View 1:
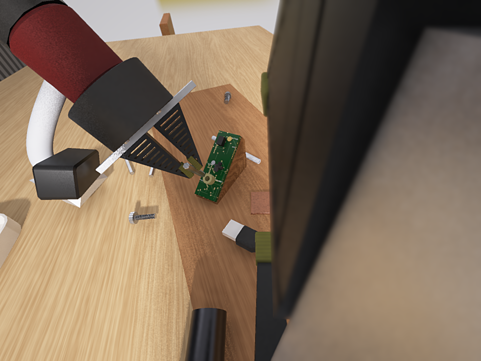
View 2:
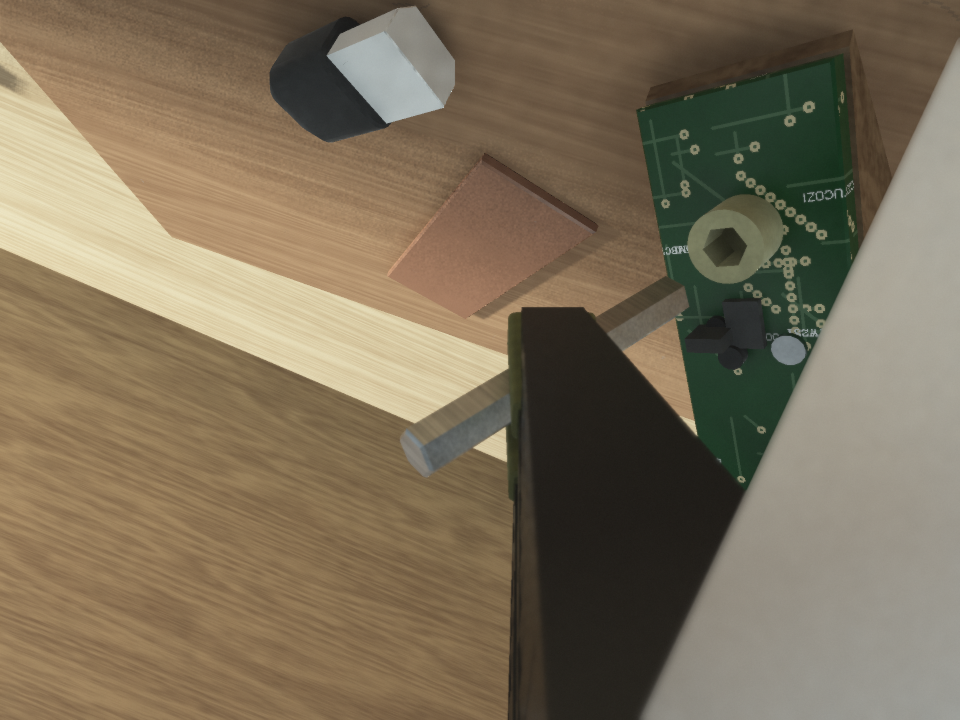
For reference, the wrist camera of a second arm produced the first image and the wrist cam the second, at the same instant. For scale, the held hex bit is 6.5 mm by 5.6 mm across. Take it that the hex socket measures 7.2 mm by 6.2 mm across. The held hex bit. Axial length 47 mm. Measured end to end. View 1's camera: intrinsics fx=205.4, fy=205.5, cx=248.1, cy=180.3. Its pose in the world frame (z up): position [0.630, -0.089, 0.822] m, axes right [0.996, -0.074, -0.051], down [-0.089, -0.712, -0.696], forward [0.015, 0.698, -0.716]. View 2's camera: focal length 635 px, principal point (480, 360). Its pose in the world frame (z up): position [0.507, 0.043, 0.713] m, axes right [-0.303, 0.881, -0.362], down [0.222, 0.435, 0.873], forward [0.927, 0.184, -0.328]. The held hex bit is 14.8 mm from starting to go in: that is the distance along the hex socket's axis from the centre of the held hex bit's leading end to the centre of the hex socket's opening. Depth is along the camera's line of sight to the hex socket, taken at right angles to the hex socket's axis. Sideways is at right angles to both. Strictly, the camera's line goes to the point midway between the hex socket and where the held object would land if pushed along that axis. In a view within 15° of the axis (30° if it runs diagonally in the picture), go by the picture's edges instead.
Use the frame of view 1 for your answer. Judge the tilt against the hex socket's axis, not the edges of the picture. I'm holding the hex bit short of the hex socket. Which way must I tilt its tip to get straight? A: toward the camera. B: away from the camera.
A

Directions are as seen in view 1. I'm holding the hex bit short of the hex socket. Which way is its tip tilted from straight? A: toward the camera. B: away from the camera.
B

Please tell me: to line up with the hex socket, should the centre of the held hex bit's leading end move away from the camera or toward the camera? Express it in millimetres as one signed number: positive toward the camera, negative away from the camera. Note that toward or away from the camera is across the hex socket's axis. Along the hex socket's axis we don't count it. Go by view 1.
-2.0

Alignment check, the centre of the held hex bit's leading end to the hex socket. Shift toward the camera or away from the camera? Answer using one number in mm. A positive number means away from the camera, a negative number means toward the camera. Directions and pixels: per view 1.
+2.0

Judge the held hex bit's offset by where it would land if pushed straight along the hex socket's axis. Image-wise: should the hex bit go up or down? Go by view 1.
Down

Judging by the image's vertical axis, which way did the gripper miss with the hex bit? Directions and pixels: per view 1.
Up
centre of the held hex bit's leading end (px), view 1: (203, 174)
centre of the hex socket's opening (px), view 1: (207, 178)
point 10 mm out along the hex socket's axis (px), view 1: (203, 176)
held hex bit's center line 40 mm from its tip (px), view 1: (188, 167)
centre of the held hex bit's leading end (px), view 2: (672, 295)
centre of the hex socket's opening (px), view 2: (724, 247)
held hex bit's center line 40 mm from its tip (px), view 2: (459, 426)
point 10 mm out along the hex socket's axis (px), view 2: (698, 269)
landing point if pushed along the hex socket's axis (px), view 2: (713, 261)
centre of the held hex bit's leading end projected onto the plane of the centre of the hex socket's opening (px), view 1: (209, 177)
